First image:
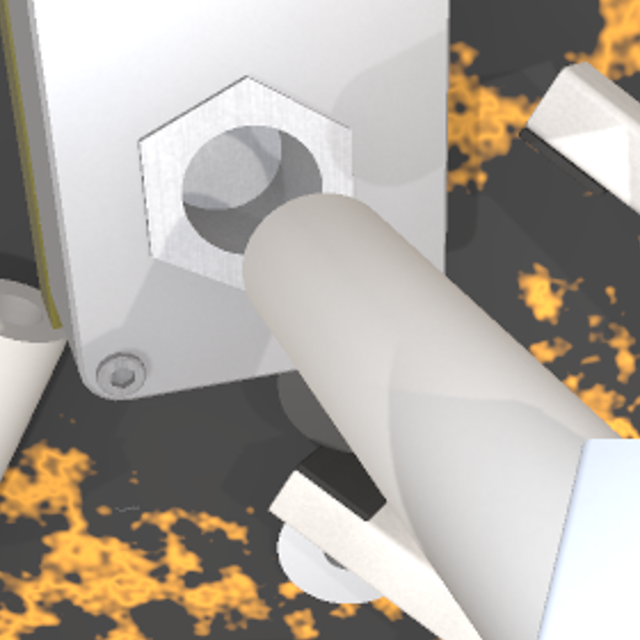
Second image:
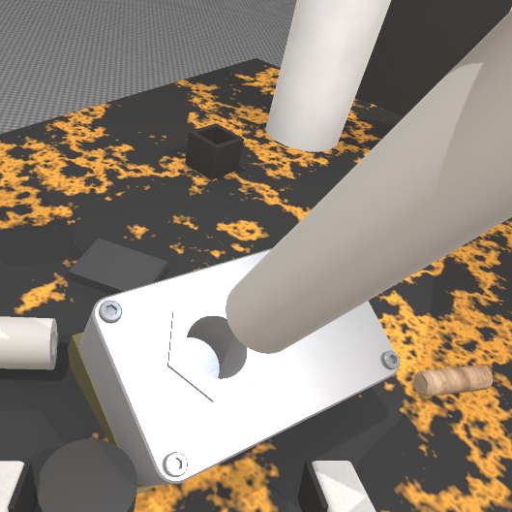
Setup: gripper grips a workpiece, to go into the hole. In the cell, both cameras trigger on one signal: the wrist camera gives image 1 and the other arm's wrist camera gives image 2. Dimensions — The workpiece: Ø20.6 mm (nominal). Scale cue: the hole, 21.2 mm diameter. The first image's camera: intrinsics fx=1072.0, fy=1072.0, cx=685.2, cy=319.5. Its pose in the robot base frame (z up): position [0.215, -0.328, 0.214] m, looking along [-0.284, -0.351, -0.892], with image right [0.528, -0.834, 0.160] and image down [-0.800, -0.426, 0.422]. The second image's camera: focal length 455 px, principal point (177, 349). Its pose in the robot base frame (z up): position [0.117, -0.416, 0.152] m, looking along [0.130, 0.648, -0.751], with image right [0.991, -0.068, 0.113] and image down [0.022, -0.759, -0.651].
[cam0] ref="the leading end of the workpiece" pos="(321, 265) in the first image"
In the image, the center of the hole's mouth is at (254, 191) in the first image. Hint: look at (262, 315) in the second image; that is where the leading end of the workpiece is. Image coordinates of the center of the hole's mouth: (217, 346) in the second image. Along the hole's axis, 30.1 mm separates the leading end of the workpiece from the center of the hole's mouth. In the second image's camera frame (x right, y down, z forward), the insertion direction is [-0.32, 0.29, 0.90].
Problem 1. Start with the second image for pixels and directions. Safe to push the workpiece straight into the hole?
No. Shift the workpiece 1 mm toward the top of the picture. Then push it straight in.
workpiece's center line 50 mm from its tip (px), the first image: (470, 436)
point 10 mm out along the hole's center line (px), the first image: (272, 212)
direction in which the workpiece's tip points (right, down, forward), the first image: [-0.56, -0.39, 0.74]
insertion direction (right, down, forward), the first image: [-0.57, -0.39, 0.72]
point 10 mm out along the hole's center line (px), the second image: (230, 336)
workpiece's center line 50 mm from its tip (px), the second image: (415, 197)
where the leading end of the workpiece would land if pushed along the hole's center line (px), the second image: (216, 349)
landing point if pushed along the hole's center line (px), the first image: (260, 196)
